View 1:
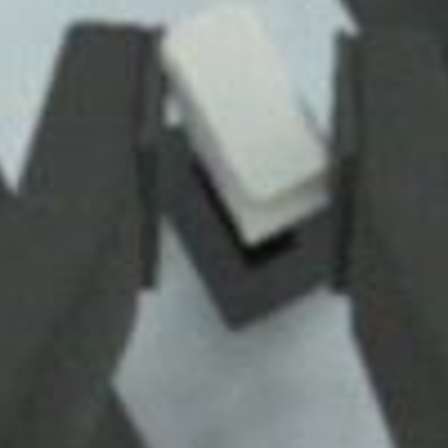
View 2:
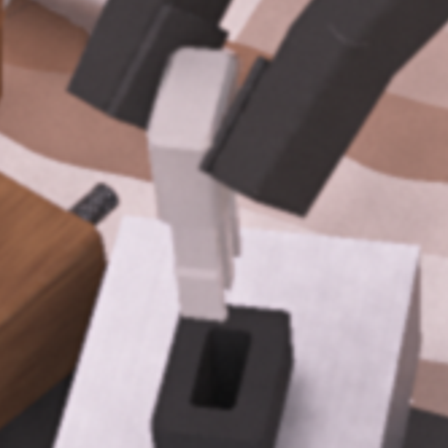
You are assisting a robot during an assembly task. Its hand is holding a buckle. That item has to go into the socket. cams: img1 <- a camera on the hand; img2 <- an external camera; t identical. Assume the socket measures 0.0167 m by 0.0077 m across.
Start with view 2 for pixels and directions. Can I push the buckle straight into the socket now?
Yes. It's lined up and straight, so slide it straight in.

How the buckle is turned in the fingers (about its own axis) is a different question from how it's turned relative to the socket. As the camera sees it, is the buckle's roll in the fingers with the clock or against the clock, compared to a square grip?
against the clock

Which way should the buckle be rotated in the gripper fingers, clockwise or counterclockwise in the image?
Clockwise
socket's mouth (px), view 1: (243, 203)
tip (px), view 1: (245, 176)
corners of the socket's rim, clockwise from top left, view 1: (187, 162), (239, 135), (301, 245), (248, 272)
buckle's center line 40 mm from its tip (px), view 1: (247, 108)
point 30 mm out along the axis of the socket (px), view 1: (245, 165)
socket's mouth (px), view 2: (221, 368)
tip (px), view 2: (211, 282)
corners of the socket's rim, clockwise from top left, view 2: (208, 326), (254, 331), (234, 411), (187, 406)
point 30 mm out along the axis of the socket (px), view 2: (208, 247)
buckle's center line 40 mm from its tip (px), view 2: (193, 106)
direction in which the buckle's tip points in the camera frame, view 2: [0.05, 0.67, 0.74]
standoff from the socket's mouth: 22 mm
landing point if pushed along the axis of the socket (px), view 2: (220, 368)
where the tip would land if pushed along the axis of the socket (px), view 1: (244, 203)
